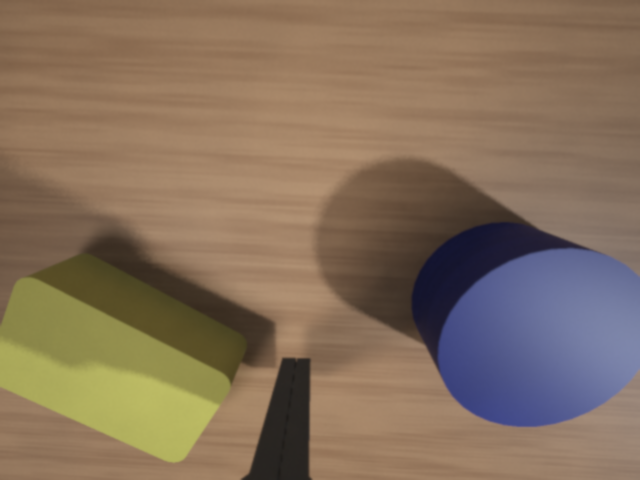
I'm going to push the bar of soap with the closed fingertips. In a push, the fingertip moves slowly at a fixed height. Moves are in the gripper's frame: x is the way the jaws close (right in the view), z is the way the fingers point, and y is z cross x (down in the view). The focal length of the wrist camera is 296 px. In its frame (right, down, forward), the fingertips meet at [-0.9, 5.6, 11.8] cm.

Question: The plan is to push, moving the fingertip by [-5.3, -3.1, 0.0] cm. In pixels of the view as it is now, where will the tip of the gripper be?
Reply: [153, 307]

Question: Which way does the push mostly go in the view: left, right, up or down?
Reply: left

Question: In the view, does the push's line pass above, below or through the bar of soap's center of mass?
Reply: Above it

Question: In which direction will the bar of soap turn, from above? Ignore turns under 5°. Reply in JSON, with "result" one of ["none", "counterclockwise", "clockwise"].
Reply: {"result": "counterclockwise"}
